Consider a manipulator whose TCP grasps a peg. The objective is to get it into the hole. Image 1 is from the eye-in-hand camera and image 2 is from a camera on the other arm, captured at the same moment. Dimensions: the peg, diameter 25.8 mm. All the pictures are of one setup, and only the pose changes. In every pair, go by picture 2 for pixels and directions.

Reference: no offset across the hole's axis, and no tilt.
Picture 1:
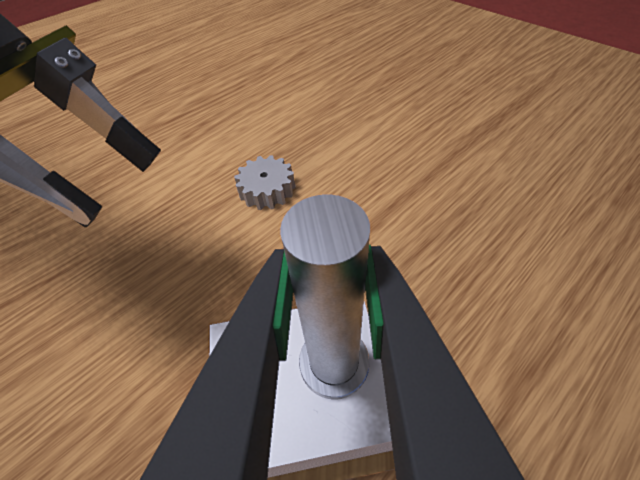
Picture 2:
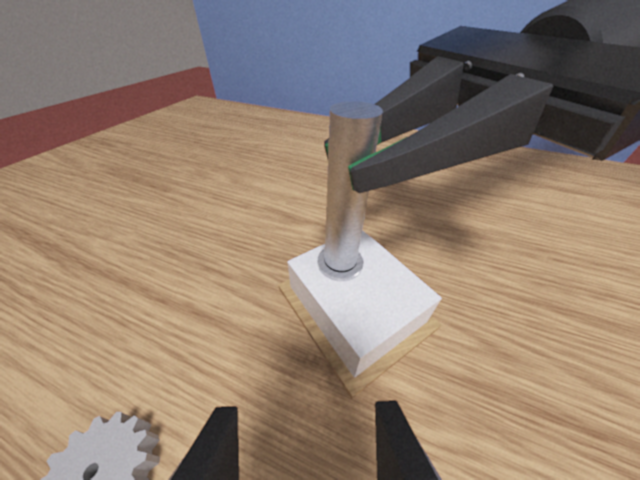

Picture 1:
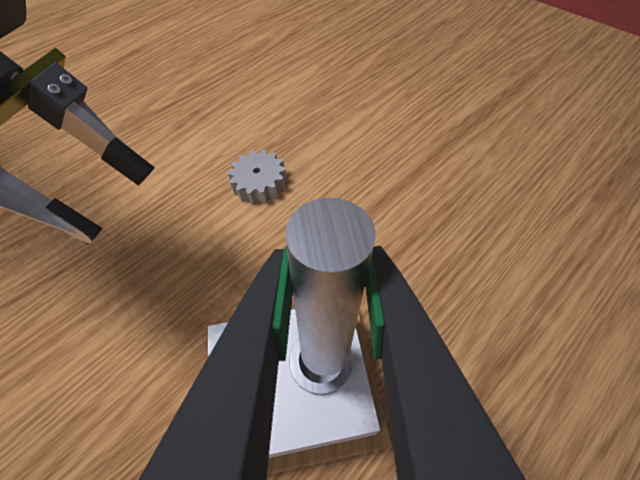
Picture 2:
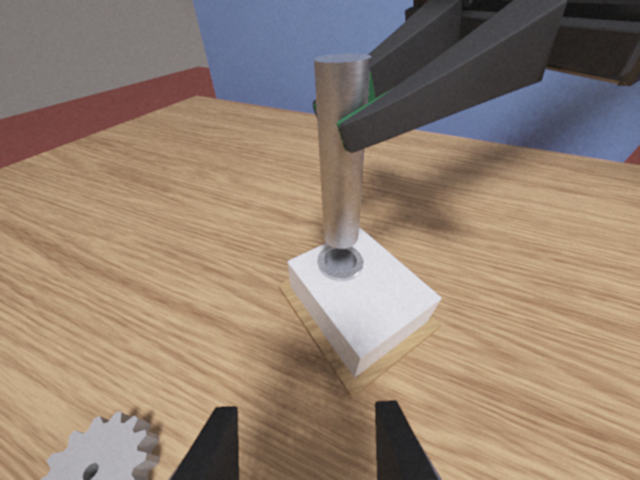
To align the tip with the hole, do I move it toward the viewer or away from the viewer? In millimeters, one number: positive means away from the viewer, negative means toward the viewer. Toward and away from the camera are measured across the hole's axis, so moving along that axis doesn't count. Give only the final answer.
-3

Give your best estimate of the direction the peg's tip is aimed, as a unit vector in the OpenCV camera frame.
[0.05, 0.74, 0.67]
